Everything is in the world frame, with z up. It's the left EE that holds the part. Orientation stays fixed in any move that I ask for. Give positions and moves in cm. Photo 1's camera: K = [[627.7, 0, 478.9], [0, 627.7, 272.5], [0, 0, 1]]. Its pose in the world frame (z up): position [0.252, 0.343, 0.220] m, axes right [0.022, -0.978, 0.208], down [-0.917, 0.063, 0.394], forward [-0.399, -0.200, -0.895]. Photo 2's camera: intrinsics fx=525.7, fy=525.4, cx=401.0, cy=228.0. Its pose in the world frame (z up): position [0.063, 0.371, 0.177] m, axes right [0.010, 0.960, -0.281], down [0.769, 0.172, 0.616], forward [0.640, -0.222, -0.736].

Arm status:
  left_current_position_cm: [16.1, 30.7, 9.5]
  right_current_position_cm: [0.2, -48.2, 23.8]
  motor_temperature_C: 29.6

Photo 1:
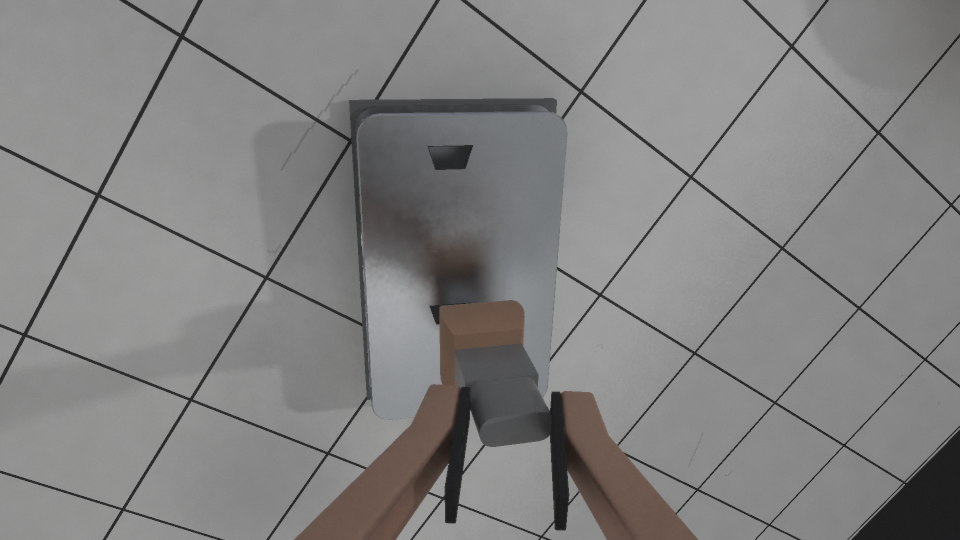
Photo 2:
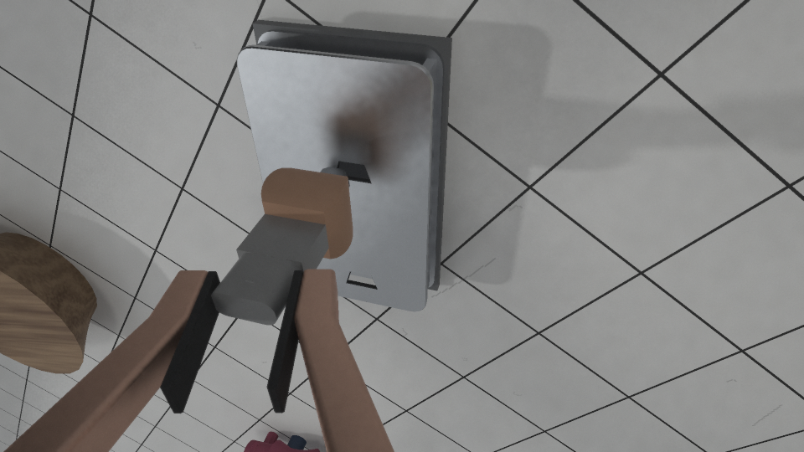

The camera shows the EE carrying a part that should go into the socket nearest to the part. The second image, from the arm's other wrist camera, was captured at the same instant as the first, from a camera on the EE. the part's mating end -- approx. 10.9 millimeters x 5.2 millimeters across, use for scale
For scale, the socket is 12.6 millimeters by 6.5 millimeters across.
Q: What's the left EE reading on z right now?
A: 9.5
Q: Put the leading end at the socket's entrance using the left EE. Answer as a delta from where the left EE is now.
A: [-0.1, 0.5, 0.0]
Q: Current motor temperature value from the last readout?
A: 29.6 C
